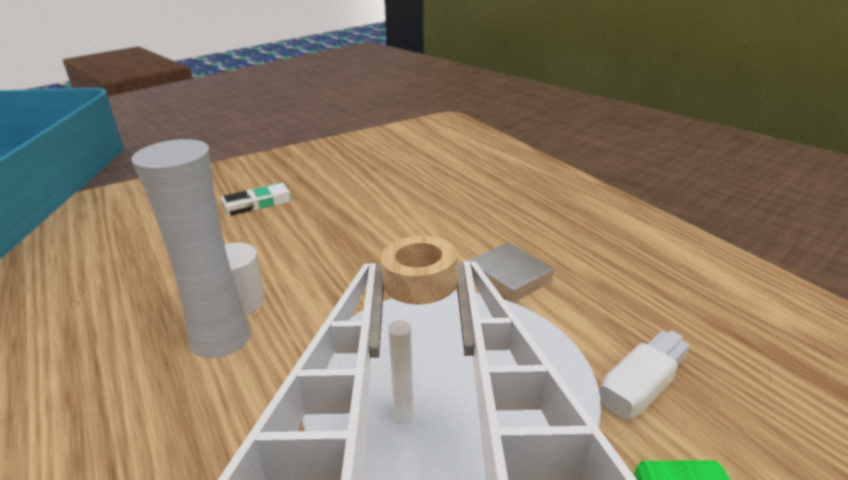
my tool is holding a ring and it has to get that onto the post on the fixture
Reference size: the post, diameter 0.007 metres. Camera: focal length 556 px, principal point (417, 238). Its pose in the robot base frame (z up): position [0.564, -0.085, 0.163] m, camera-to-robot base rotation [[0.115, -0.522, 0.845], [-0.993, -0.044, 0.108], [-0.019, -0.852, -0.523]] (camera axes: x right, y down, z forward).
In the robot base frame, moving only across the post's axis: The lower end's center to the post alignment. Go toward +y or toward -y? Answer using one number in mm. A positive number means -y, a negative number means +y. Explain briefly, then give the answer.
Move to the right ≈ -6.3 mm, along [0.15, -0.99, 0.00]
Move further from the camera ≈ 11.2 mm, along [0.99, 0.15, 0.00]
y: -6.3 × -0.99 + 11.2 × 0.15 = 7.9 mm
So: -7.9
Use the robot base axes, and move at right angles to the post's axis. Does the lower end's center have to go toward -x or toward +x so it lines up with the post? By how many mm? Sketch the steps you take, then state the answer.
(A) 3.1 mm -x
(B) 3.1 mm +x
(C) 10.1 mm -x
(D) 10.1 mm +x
Move to the right ≈ -6.3 mm, along [0.15, -0.99, 0.00]
Move further from the camera ≈ 11.2 mm, along [0.99, 0.15, 0.00]
x: -6.3 × 0.15 + 11.2 × 0.99 = 10.1 mm
So: D
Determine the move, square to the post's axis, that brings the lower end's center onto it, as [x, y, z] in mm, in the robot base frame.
[10.2, 7.9, 0.0]
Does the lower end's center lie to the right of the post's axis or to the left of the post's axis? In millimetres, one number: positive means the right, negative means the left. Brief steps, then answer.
Lower end at (420, 283), post at (399, 327)
Gap along the axis ≈ 24.5 mm
Pushed straight on, it lands at (422, 353)
Its miss has a component of 21.6 px to the right
Scale that way ≈ 3.42 px/mm
Offset = 21.6 / 3.42 = 6.3 mm
So: +6.3
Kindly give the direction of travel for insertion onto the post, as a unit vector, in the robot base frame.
[0.00, 0.00, -1.00]
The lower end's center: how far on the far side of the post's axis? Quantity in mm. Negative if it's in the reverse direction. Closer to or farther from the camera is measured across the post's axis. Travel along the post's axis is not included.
-11.2
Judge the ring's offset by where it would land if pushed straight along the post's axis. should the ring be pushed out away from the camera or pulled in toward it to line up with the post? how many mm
pushed out away from the camera, 11.2 mm
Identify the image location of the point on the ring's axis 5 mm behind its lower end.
(419, 267)
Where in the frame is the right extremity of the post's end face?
(411, 327)
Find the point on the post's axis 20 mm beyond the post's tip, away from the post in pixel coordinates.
(397, 273)
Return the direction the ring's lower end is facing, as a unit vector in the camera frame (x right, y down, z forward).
[0.06, 0.87, 0.49]
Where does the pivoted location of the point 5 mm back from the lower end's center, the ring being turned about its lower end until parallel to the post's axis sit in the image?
(420, 267)
